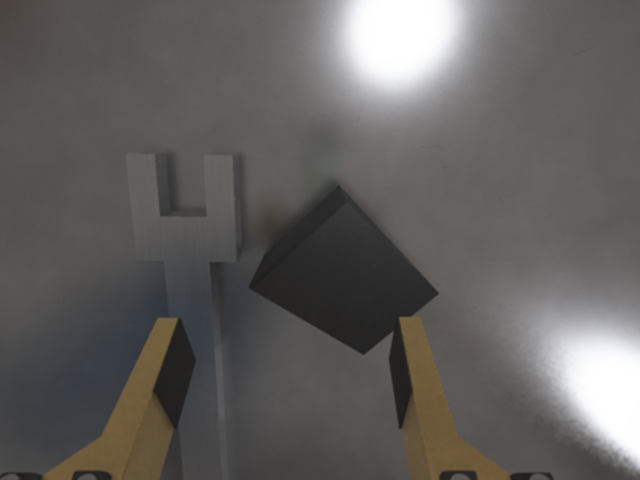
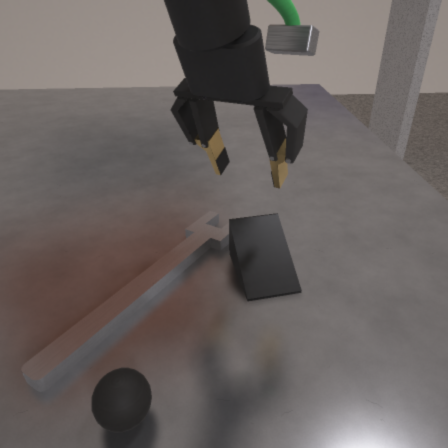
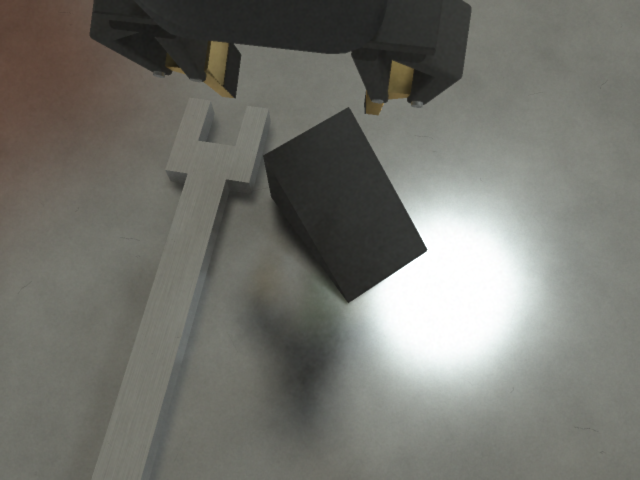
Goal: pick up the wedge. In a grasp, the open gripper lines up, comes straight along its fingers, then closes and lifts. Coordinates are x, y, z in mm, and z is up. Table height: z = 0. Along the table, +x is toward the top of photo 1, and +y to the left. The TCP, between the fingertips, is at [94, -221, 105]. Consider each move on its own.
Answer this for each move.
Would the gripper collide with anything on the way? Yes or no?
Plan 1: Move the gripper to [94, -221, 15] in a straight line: Yes
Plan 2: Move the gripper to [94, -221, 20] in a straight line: Yes
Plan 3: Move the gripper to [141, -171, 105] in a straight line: No
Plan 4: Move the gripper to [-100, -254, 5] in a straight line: Yes
